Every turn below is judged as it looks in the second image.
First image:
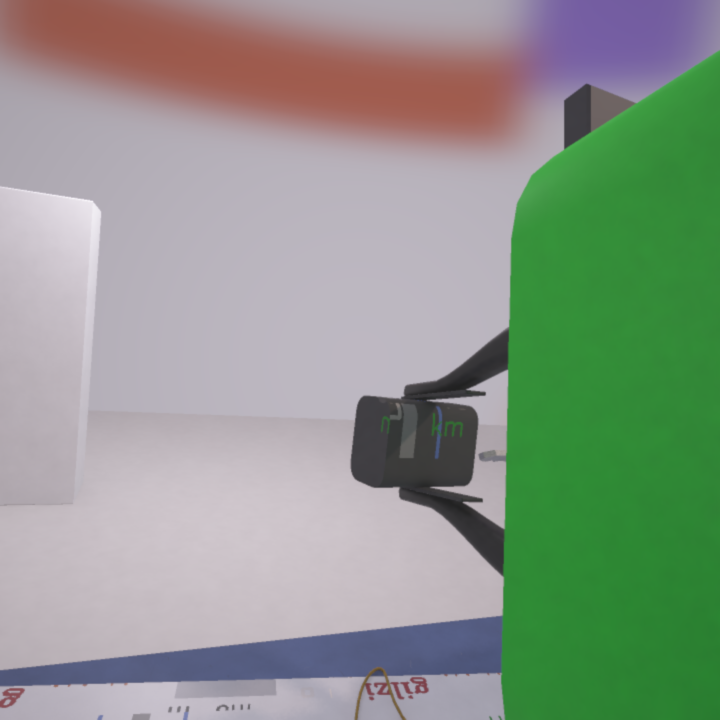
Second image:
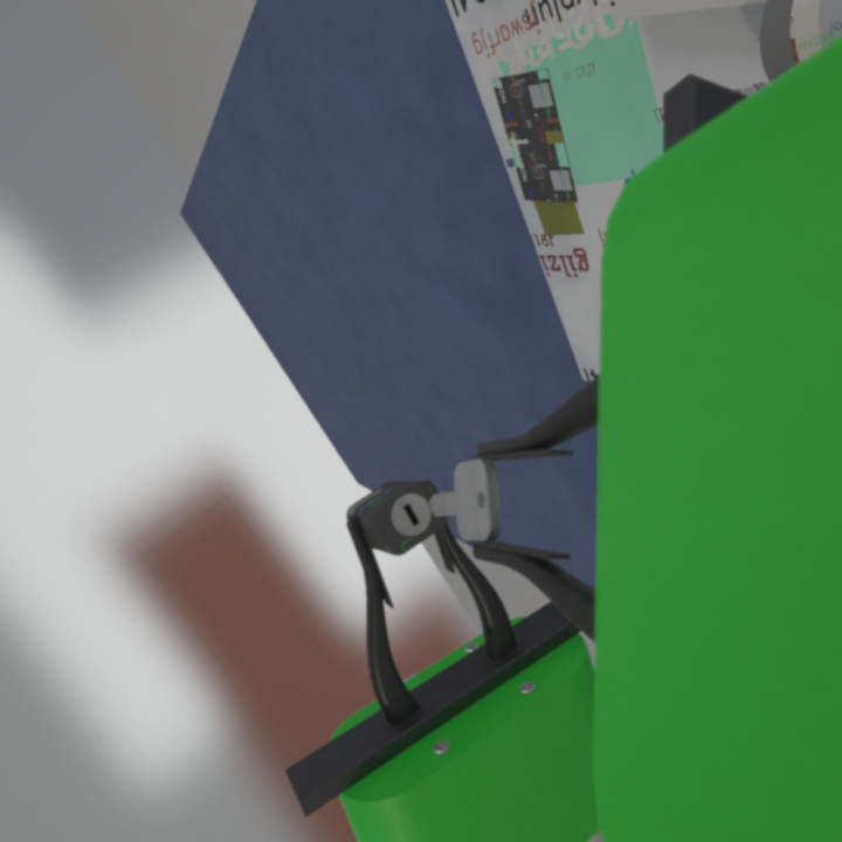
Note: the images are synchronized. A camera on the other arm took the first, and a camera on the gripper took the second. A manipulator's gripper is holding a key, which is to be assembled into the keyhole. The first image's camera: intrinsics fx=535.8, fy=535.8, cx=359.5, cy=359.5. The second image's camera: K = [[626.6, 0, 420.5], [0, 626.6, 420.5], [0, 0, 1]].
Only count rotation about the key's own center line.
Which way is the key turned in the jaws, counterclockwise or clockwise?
counterclockwise
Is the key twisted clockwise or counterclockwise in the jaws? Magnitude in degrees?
5.5° counterclockwise
